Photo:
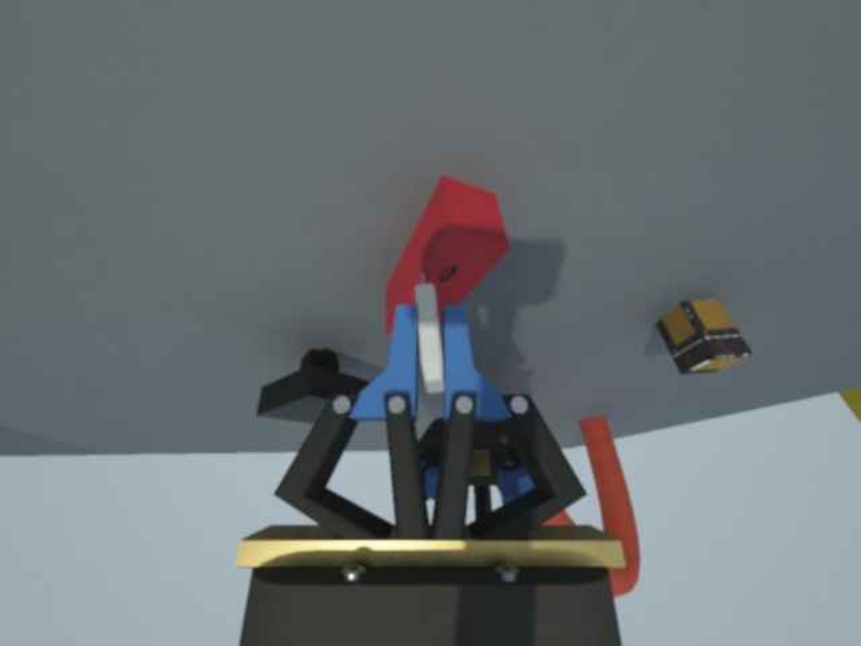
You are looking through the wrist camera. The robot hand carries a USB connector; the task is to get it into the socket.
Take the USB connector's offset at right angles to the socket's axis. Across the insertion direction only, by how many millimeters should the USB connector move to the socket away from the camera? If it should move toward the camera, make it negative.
+2.5 mm

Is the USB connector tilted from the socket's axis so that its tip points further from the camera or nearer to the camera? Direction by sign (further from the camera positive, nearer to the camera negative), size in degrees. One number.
+1

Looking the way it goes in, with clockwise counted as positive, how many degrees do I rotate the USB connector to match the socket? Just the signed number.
+27

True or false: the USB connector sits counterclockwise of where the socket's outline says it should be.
True.

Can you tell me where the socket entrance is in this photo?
[448, 273]

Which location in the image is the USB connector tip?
[424, 279]

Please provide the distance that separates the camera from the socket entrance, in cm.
11.9 cm

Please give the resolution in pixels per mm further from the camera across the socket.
1.7

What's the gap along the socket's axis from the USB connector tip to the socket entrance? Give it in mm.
3.3 mm

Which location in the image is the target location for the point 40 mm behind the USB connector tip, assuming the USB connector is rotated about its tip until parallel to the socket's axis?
[432, 384]

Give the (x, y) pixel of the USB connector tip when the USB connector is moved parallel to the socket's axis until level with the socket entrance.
[423, 272]

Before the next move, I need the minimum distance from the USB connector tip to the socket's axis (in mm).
9.4 mm
